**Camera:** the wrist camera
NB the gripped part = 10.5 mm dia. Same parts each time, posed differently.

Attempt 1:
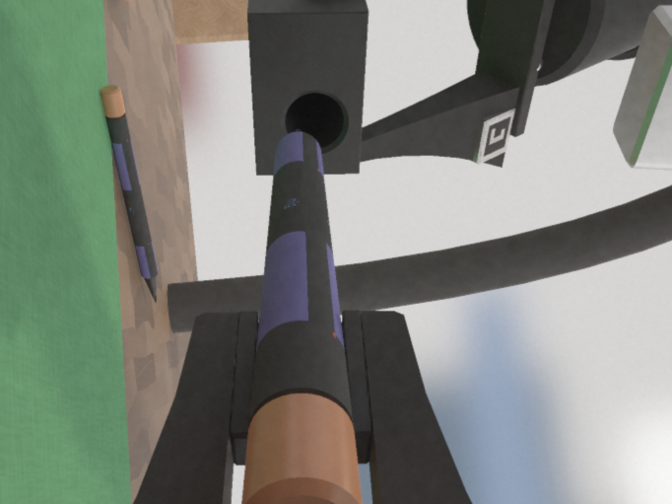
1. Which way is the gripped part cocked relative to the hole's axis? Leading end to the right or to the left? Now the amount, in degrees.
0°
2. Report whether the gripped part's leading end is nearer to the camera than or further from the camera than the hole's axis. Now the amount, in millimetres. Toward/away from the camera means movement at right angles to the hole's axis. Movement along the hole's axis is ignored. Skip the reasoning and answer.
nearer, 3.6 mm
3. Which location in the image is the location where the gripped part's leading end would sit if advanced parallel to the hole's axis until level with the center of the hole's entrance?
(297, 112)

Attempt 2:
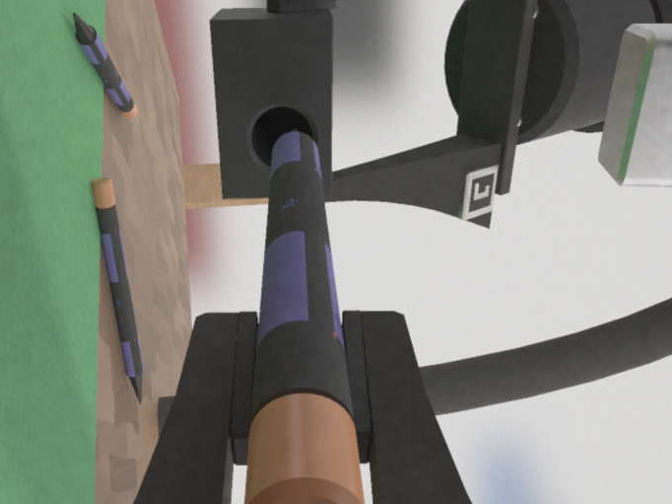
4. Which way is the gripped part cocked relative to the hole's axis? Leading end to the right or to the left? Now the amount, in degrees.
0°
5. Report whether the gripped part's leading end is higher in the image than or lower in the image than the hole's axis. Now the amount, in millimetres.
higher, 2.5 mm
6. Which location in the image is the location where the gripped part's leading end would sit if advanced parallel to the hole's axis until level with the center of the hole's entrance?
(294, 130)
